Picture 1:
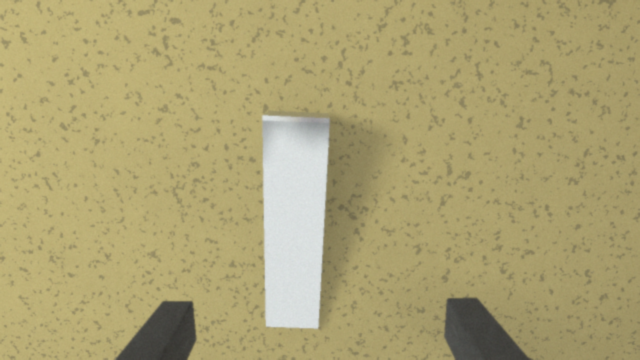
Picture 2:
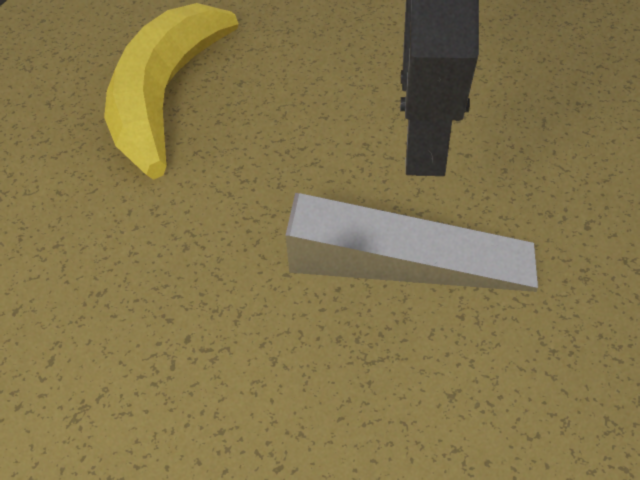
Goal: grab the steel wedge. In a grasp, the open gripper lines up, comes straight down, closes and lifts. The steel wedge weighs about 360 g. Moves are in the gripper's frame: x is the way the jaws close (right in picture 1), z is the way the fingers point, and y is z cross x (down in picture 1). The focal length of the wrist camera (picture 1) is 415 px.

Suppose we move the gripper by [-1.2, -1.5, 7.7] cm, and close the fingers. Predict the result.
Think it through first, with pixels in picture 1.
Open fingertips: [213, 201] and [375, 199]
Their height above the table: 0.8 cm
Way in: clear.
The fingers overlap it by 1.1 cm from their tips.
Width at the pads: 2.8 cm
Once gripped, the pads press on it head-on.
Weight: about 360 g
Center of mass: [295, 201], 0.0 cm horizontally from the middle of where it's gripped
The pads can hold that.
Answer: It's held firmly, and lifts cleanly.

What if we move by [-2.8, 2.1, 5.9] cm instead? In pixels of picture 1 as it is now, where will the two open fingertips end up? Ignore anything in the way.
[173, 289] and [342, 287]

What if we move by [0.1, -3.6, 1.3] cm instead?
[202, 197] and [444, 195]

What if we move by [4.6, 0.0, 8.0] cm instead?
[333, 228] and [489, 226]

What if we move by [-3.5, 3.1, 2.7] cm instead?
[132, 352] and [330, 350]

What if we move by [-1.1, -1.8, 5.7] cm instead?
[203, 209] and [382, 207]

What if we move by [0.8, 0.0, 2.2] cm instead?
[234, 286] and [449, 284]

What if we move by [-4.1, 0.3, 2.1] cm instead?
[98, 295] and [314, 292]
